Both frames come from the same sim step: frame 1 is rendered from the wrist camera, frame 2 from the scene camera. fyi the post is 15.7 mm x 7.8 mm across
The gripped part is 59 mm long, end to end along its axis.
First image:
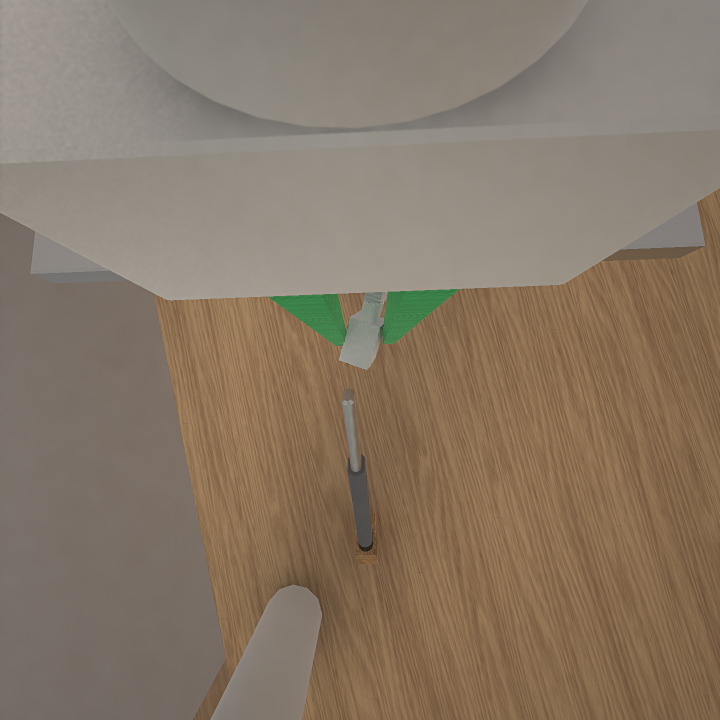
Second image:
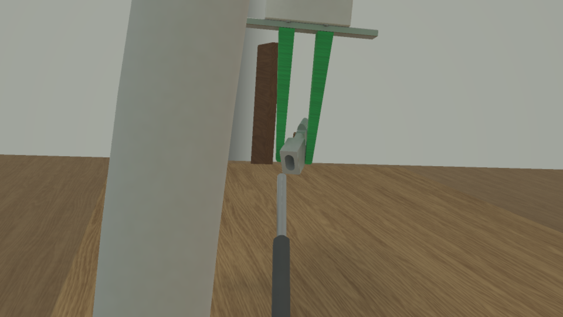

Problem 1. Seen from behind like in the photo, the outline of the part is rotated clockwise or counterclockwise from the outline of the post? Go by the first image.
clockwise

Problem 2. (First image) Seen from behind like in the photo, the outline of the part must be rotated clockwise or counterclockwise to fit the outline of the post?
counterclockwise

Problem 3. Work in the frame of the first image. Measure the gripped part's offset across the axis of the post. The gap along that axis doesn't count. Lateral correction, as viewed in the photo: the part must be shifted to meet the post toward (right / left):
Left

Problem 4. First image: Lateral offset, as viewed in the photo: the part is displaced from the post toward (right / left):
Right

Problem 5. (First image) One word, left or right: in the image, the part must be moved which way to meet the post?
left

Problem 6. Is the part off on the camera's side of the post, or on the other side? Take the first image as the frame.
the other side

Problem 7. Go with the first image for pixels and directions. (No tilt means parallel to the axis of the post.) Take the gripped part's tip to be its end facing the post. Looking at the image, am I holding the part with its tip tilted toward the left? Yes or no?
Yes

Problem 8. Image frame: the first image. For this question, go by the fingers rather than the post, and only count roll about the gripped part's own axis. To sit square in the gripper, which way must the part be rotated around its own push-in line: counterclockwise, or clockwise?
It must be rotated counterclockwise, by 13 degrees.

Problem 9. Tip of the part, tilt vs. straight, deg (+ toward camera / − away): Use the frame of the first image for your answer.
13°

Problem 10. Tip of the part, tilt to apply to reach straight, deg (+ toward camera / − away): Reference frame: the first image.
-13°

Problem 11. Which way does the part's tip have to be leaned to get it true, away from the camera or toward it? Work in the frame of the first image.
Away
